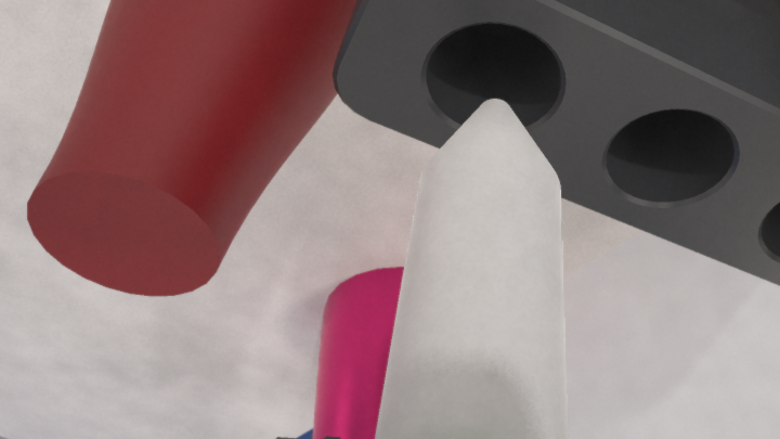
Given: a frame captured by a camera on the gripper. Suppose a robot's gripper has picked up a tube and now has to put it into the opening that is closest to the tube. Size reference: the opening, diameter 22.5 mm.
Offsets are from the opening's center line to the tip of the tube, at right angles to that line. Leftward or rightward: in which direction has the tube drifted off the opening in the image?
Rightward
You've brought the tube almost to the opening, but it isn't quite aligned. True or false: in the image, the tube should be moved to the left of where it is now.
True
